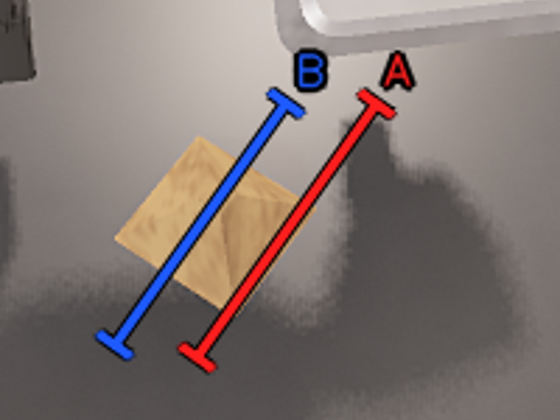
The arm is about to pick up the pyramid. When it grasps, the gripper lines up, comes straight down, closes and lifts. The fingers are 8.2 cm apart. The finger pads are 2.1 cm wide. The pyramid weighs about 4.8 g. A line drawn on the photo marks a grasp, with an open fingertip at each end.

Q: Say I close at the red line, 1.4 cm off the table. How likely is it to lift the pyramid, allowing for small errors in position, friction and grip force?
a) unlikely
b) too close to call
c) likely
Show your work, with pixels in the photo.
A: Open fingertips: (197, 357) and (376, 103)
Way in: clear.
Between the pads: nothing. They close 0.4 cm short of it.
Answer: a
